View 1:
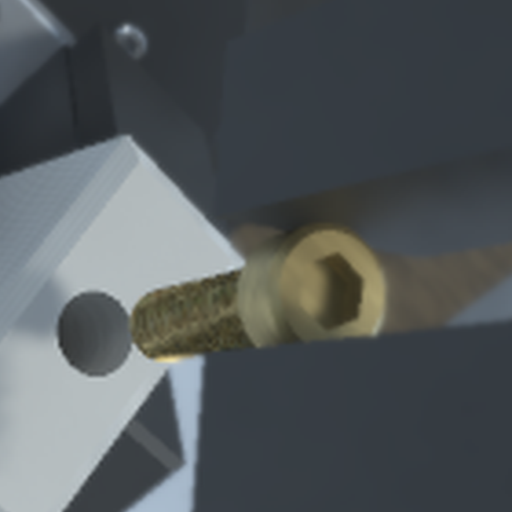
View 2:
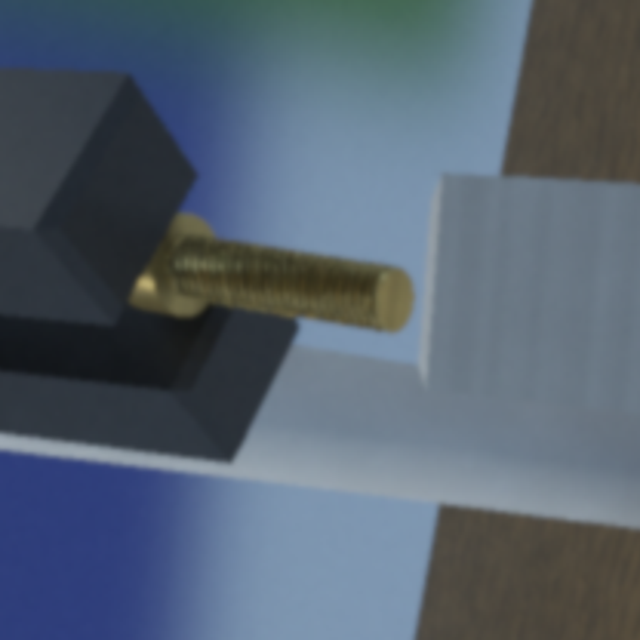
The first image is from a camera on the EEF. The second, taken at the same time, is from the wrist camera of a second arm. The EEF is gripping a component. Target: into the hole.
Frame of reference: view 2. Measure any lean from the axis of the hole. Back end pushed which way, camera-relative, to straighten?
Toward the camera.

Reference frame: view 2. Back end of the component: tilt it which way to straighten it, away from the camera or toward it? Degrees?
Toward the camera, 3°

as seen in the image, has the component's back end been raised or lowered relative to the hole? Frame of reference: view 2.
it's been raised.

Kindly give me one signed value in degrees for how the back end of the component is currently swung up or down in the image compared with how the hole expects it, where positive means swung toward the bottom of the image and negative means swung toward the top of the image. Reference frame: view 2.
-4°
